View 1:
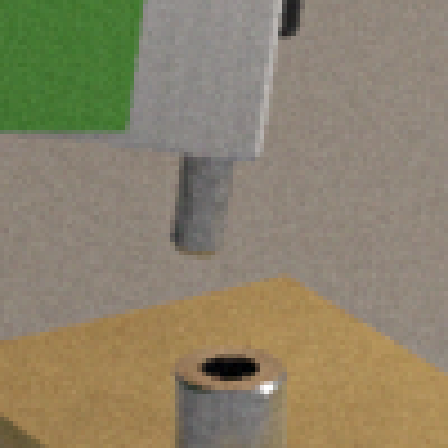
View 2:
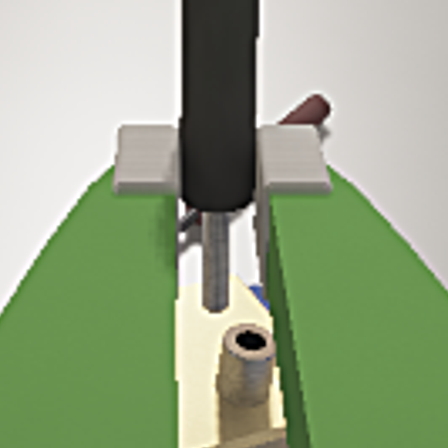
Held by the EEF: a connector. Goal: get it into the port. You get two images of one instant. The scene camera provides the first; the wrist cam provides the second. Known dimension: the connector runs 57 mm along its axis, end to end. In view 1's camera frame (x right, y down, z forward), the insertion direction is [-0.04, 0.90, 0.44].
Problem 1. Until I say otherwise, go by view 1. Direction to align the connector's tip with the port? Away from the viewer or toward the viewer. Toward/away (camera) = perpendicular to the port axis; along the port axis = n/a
toward
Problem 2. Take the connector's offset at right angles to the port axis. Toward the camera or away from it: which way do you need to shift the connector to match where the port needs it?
Toward
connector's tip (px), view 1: (195, 251)
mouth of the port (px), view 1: (229, 368)
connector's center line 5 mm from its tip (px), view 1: (204, 188)
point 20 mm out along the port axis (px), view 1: (230, 118)
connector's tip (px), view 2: (215, 308)
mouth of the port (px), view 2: (250, 341)
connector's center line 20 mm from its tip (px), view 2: (217, 183)
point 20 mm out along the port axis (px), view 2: (270, 230)
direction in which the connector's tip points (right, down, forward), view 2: [0.00, 0.95, 0.31]
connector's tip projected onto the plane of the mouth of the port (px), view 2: (209, 346)
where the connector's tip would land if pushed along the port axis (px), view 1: (195, 335)
